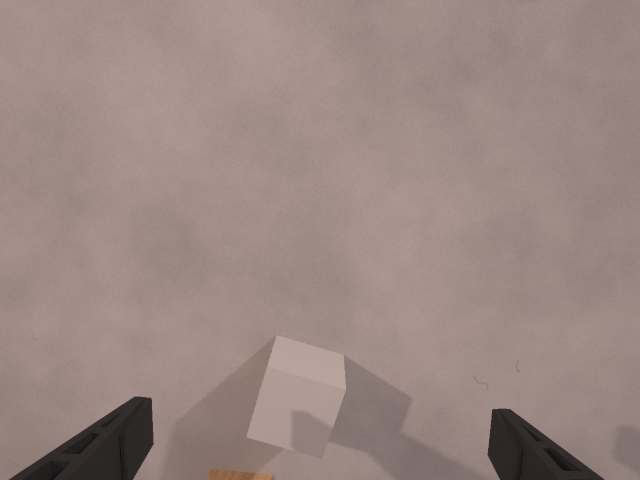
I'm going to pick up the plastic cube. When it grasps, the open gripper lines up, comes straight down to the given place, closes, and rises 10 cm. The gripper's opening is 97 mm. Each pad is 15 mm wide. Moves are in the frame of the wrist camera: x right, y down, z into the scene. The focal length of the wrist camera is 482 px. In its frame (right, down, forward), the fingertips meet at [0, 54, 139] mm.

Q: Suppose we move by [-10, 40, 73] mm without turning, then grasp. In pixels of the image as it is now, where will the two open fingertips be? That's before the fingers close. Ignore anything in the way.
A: [188, 450] and [409, 457]

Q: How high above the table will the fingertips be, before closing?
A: 10 mm

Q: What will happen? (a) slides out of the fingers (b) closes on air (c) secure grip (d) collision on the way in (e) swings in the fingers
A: b

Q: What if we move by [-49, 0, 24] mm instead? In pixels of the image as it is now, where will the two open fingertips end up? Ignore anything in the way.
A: [33, 394] and [318, 403]

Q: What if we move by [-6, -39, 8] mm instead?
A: [142, 282] and [460, 291]
